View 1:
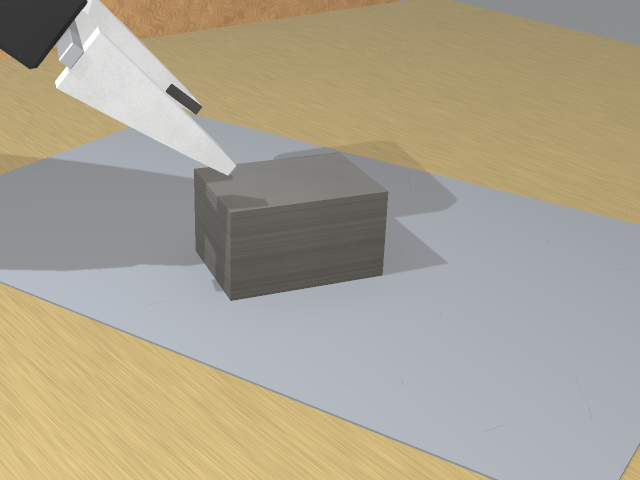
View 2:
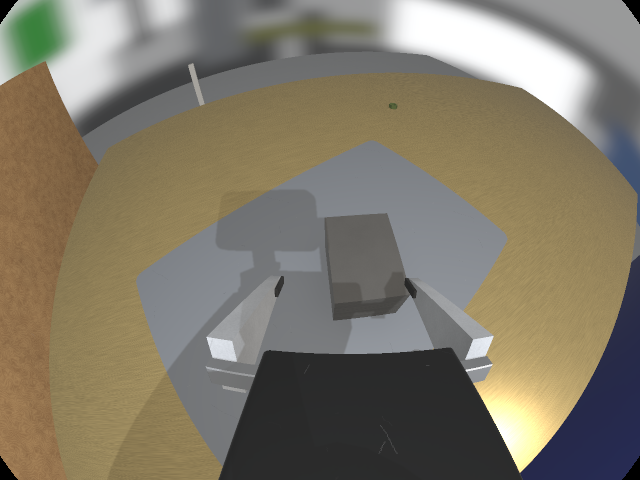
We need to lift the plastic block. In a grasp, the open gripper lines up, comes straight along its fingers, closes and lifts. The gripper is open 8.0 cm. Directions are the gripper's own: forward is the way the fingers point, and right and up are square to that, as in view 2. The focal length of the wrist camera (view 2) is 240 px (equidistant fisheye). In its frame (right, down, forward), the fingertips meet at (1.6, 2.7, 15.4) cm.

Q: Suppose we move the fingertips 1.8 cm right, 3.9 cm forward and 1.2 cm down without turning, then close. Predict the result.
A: It's held firmly, and lifts cleanly.

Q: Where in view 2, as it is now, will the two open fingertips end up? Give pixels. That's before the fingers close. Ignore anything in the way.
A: (315, 273) and (410, 274)

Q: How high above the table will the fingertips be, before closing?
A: 2.9 cm

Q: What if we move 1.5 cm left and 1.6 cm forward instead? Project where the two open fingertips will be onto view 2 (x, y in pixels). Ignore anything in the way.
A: (268, 269) and (379, 272)

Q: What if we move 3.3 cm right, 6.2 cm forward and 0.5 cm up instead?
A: (333, 246) and (419, 247)

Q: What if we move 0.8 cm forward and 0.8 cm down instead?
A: (286, 285) and (399, 287)

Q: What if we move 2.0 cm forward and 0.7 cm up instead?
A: (288, 259) and (398, 261)

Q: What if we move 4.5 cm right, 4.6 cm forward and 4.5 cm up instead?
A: (350, 203) and (443, 207)

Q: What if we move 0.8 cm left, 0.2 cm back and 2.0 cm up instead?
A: (269, 251) and (396, 253)

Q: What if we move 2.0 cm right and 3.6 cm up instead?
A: (313, 225) and (438, 228)

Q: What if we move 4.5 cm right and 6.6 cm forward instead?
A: (347, 250) and (429, 251)
